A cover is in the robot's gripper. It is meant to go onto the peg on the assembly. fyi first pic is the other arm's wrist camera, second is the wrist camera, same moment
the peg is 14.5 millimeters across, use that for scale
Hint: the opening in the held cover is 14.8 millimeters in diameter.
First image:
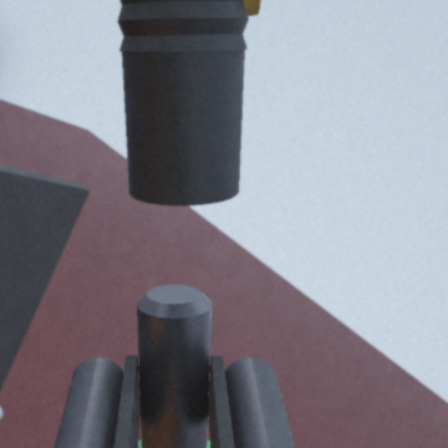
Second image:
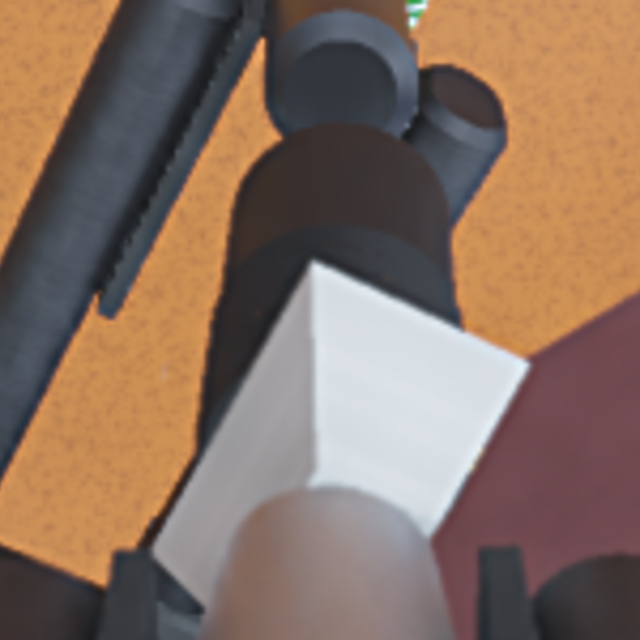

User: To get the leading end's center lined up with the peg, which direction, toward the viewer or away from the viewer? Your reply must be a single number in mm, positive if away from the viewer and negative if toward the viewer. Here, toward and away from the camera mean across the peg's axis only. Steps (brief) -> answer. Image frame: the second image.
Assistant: The second image: leading end at [339, 225], peg at [340, 95]
The first image: leading end at [184, 192], peg at [174, 293]
Let g be the gap along the axis, d the offset away from the second image's camera, and s the offset to the right in the second image
s ≈ -0.5 mm
In the second image it looks 10.7 mm out along the axis: 0.34 g + 0.94 d = 10.7
In the first image it looks 17.0 mm out along the axis: 0.94 g - 0.3 d + 0.17 s = 17.0
Solving: g = 19.6 mm, d = 4.3 mm
=> -4.3

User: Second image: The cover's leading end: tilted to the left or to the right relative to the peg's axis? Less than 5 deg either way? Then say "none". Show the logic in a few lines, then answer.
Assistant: Leading end at [339, 225]
50 mm back along its center line: [328, 558]
If it were straight, that would be at [351, 543]
The difference has a component of 23.6 px to the left
At about 15.84 px/mm, that's 23.6 / 15.84 = 1.5 mm
Its tail end leans asin(1.5 / 50) = 2° that way, so its leading end points to the right
=> none
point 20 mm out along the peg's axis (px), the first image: [174, 186]
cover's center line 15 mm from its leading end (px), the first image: [183, 94]
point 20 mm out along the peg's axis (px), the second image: [344, 178]
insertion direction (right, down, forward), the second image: [0.04, -0.54, 0.84]
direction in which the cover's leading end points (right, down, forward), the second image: [0.07, -0.56, 0.82]
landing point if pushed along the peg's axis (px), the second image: [336, 141]
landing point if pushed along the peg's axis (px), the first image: [183, 301]
